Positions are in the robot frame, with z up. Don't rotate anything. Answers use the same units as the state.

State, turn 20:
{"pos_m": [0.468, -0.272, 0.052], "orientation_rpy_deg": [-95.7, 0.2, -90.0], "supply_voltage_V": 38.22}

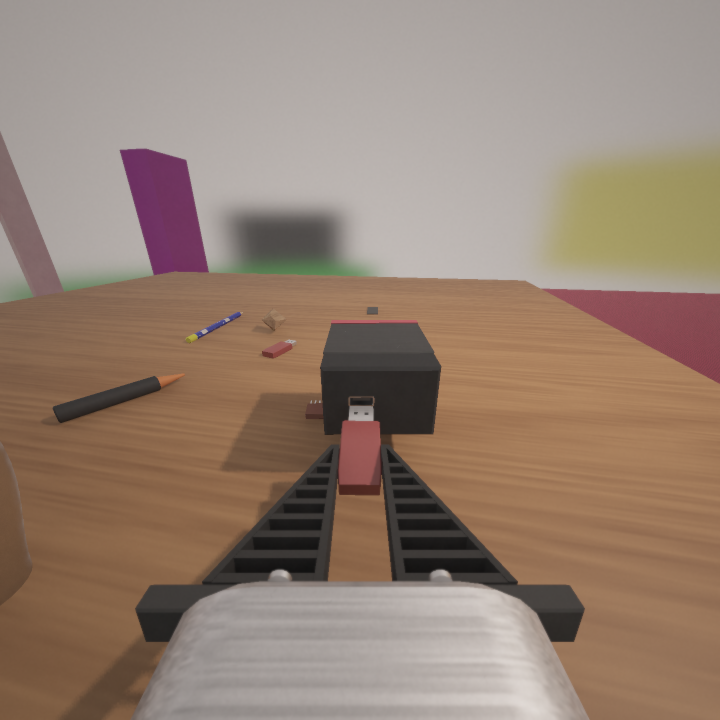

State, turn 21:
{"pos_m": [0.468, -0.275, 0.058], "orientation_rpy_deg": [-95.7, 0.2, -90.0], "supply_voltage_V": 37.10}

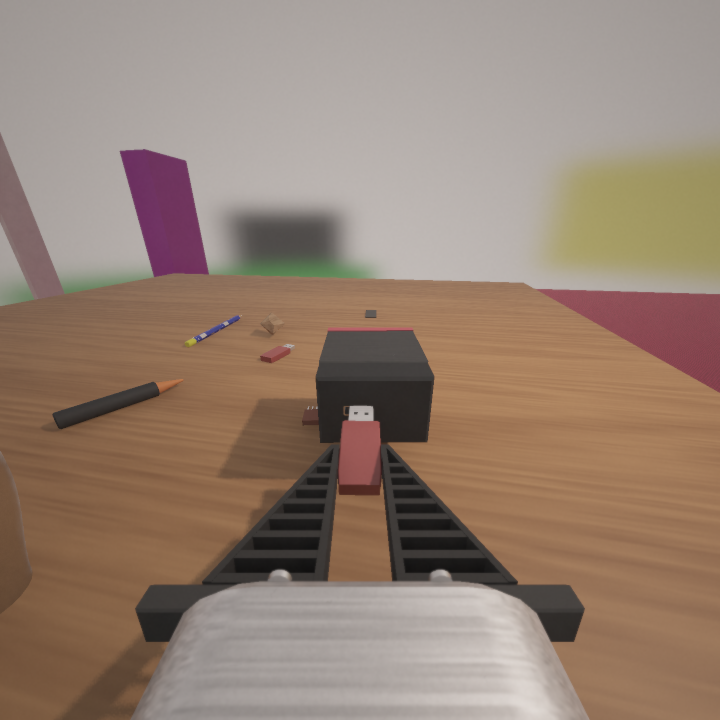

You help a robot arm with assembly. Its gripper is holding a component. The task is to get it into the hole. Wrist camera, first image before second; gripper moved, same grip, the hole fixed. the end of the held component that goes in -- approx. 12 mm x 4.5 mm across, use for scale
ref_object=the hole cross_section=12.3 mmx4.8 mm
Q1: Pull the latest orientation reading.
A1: [-95.7, 0.2, -90.0]
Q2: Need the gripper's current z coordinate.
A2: 0.058 m
